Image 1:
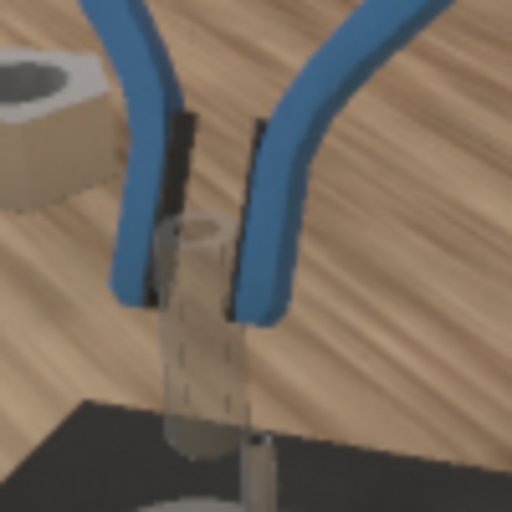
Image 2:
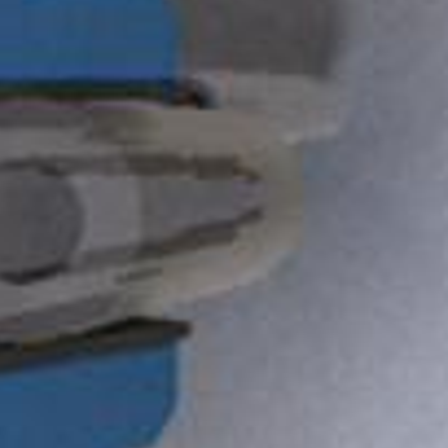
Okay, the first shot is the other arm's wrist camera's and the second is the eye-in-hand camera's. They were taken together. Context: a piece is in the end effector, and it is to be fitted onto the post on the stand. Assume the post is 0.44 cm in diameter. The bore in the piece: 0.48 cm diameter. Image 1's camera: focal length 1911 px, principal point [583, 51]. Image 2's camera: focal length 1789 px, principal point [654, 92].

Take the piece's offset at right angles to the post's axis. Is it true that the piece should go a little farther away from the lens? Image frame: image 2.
Yes
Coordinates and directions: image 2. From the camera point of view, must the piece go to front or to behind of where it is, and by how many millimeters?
To behind, 1.7 mm
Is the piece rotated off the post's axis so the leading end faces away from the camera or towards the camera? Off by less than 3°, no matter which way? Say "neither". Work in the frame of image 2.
neither
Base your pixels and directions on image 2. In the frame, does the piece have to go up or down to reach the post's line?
It has to go up in the frame.
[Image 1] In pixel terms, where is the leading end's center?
[209, 436]
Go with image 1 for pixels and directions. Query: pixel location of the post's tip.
[255, 440]
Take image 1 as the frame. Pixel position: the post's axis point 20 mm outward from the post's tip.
[245, 283]
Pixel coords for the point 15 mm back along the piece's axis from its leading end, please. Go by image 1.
[202, 320]
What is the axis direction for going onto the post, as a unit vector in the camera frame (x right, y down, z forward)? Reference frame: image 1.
[0.00, 0.93, 0.37]
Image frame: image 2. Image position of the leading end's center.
[220, 198]
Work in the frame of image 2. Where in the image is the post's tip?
[186, 109]
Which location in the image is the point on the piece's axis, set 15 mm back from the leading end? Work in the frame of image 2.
[122, 209]
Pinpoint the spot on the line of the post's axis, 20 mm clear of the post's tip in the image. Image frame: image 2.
[37, 111]
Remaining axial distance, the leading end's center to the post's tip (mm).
0.9 mm
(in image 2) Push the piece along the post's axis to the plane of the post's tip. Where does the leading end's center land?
[225, 197]
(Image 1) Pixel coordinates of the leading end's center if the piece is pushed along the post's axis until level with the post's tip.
[210, 443]
